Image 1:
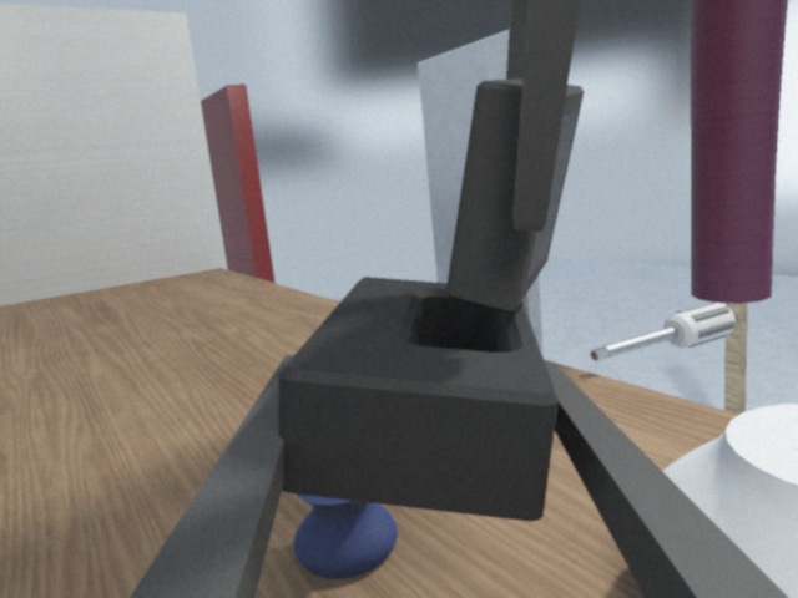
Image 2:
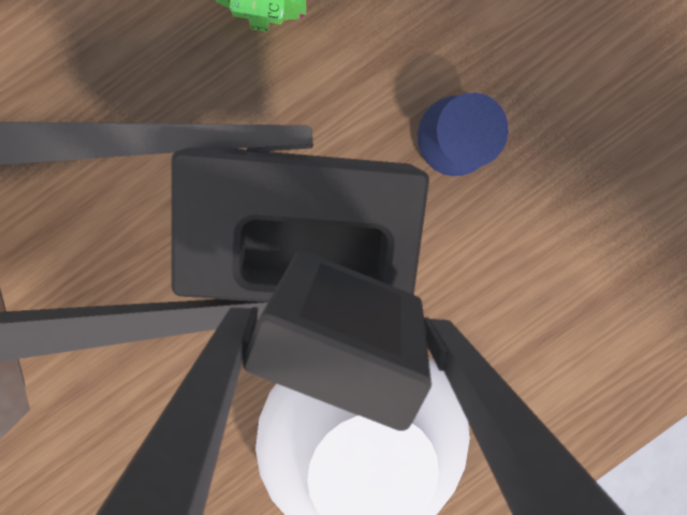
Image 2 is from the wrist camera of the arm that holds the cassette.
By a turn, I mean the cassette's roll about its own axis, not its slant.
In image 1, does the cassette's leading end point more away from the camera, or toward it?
away
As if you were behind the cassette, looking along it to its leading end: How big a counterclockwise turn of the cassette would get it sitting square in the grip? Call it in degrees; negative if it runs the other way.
15.8
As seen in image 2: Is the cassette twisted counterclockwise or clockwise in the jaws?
clockwise
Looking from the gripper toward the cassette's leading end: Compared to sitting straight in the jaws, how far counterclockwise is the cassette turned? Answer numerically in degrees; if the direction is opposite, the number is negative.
-15.8
